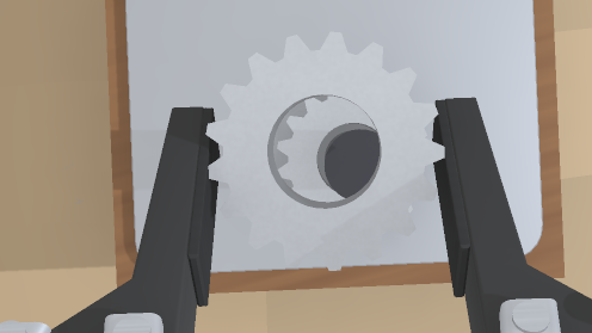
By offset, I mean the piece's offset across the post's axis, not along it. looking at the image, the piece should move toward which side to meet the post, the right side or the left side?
the right side
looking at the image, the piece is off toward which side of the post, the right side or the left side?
the left side
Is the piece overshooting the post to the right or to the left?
left
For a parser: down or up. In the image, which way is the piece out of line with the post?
up
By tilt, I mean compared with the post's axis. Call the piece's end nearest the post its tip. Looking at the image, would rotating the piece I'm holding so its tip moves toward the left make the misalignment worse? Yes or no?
No
